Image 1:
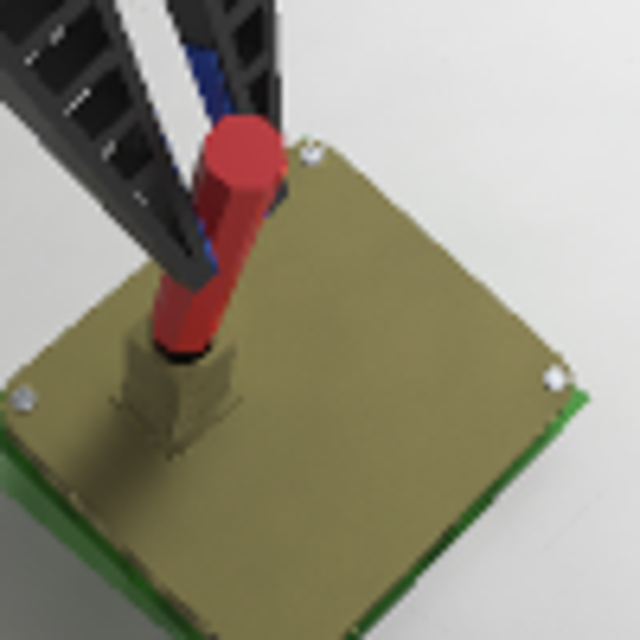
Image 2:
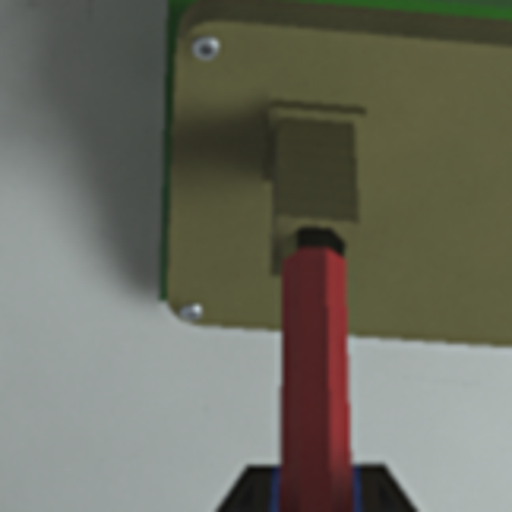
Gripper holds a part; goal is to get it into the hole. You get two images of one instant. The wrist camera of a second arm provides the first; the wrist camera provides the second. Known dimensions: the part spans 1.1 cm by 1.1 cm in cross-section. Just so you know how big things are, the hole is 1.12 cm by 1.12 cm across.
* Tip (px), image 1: (183, 322)
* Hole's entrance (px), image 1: (182, 334)
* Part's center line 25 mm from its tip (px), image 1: (203, 267)
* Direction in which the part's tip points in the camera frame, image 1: [-0.33, 0.31, 0.89]
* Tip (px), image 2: (313, 268)
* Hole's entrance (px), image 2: (313, 249)
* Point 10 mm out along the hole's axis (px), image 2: (314, 289)
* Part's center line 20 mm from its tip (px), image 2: (314, 361)
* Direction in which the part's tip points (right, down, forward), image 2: [0.00, -0.75, 0.66]
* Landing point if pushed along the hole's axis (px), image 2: (313, 249)
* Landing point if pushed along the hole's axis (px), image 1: (182, 334)

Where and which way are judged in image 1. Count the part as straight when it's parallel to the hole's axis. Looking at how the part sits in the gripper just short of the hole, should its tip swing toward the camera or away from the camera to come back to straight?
Its tip should swing 3° toward the camera.

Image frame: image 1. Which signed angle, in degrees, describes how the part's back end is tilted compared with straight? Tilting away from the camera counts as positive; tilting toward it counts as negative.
-3°

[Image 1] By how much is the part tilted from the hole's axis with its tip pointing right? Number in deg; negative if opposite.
-5

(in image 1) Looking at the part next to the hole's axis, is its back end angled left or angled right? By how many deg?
5° right
